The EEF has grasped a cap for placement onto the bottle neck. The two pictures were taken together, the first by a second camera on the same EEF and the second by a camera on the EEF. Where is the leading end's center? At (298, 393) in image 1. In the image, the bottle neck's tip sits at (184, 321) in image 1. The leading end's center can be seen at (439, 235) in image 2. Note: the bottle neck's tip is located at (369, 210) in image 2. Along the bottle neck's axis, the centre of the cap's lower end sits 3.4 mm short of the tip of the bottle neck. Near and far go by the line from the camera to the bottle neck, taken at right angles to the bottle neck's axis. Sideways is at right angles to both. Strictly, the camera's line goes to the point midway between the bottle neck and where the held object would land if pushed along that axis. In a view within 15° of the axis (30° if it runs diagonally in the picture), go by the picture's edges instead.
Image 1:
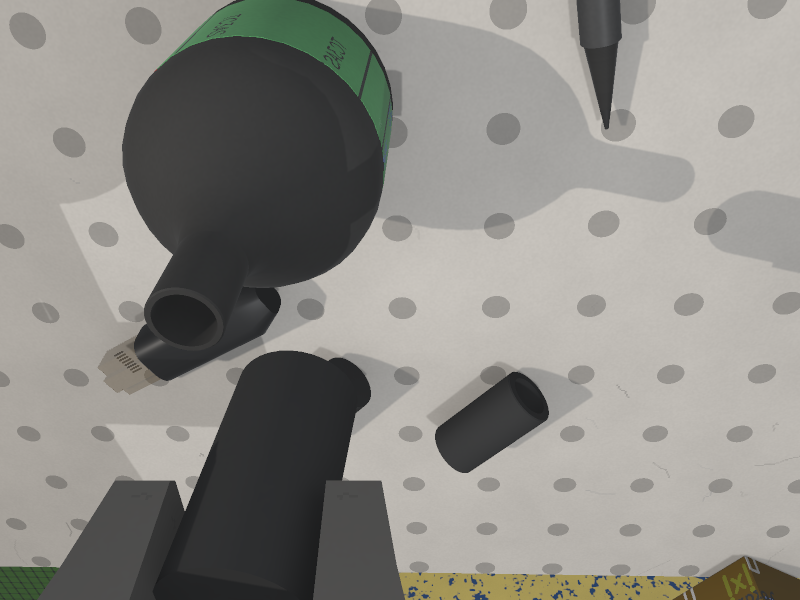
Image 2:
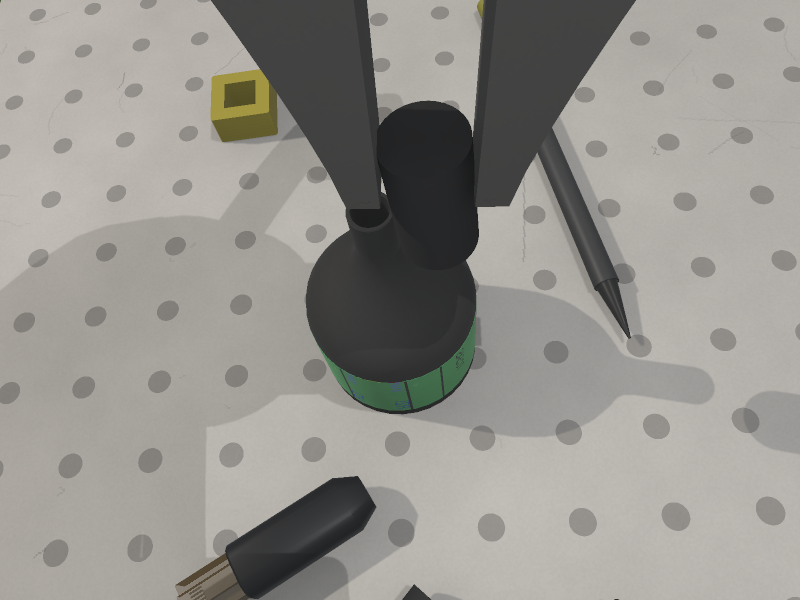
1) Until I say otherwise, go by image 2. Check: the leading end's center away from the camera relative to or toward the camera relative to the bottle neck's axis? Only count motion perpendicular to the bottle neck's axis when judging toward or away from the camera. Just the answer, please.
toward

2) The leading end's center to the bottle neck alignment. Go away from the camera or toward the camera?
away

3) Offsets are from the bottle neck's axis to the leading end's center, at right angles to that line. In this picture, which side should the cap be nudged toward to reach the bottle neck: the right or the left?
It should be nudged toward the left.

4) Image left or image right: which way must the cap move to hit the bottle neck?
Image left

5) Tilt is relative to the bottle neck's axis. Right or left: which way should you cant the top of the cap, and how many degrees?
Right, 3 degrees

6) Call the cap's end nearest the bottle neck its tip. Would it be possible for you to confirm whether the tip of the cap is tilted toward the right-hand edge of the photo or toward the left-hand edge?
It is tilted toward the right-hand edge.
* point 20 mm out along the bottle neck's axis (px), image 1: (125, 444)
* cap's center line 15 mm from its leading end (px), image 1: (269, 489)
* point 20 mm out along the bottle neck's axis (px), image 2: (355, 148)
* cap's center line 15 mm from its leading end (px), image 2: (431, 191)
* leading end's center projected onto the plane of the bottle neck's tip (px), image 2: (439, 244)
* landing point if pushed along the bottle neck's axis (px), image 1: (302, 375)

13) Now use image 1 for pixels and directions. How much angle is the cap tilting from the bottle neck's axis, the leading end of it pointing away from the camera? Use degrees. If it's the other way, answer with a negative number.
-1
